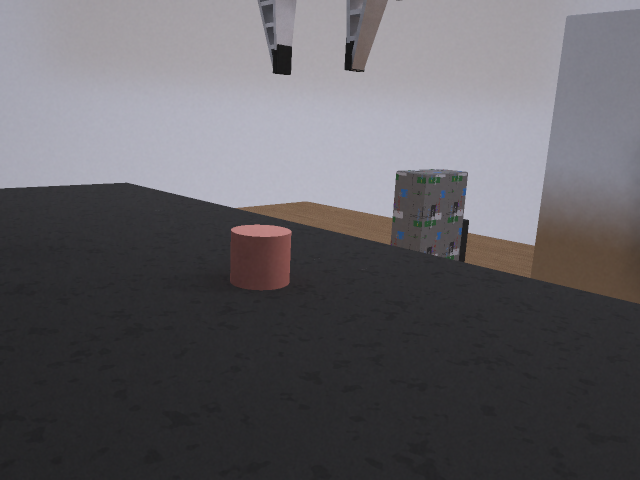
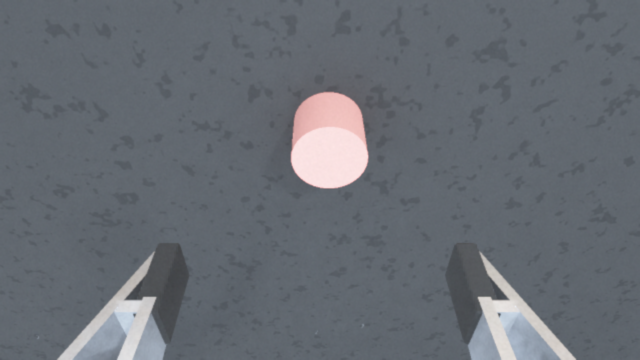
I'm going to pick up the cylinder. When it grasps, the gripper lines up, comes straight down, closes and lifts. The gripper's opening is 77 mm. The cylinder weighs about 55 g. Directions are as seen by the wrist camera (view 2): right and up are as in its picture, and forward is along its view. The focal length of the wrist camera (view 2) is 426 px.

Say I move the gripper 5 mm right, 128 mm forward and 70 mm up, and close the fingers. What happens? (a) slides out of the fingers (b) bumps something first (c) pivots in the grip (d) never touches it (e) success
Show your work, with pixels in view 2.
Open fingertips: (262, 101) and (392, 101)
Their height above the table: 14 mm
Way in: clear.
The fingers overlap it by 25 mm from their tips.
They meet a corner or a slope.
That's too steep for friction to hold.
Answer: a

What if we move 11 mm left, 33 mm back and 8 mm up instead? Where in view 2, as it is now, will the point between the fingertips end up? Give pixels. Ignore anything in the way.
(267, 252)

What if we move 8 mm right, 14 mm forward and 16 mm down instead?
(343, 302)
